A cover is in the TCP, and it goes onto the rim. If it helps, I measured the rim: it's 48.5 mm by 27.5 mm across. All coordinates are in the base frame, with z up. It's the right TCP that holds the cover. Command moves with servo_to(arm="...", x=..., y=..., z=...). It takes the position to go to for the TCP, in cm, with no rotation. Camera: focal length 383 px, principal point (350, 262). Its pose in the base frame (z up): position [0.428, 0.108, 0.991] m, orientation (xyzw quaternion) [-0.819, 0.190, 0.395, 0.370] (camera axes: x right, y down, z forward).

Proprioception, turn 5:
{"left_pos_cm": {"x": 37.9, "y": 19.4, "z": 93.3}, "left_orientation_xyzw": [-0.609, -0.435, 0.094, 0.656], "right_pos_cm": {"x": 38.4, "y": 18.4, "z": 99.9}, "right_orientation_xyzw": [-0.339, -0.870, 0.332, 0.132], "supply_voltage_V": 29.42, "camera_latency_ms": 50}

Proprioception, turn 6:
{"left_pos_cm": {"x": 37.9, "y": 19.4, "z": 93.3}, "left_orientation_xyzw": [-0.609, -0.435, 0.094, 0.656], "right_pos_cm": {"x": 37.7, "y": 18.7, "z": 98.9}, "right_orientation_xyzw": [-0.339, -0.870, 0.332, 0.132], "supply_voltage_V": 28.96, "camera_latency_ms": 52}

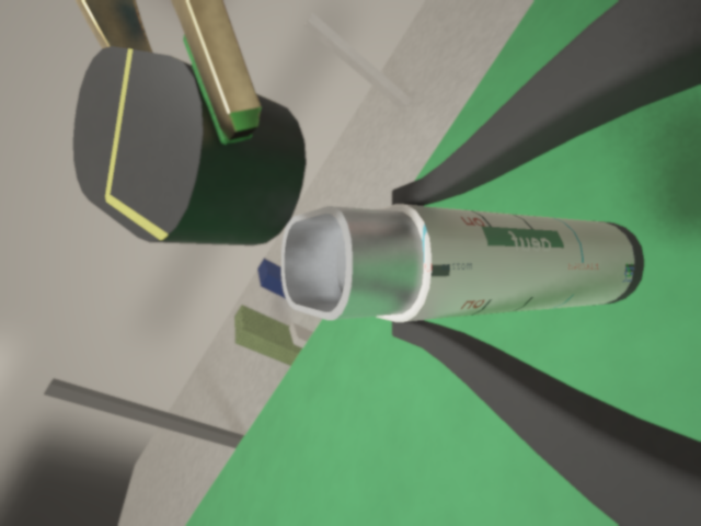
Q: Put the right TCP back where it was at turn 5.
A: servo_to(arm="right", x=38.4, y=18.4, z=99.9)
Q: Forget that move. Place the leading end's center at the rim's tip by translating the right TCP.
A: servo_to(arm="right", x=36.9, y=17.8, z=95.9)
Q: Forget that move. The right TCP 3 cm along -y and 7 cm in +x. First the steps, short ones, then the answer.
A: Now at {"x": 37.7, "y": 18.7, "z": 98.9}
Move by {"x": 7.0, "y": -3.0, "z": 0.0}
x: 37.7 + 7.0 = 44.7
y: 18.7 - 3.0 = 15.7
z: 98.9 + 0.0 = 98.9
=> servo_to(arm="right", x=44.7, y=15.7, z=98.9)
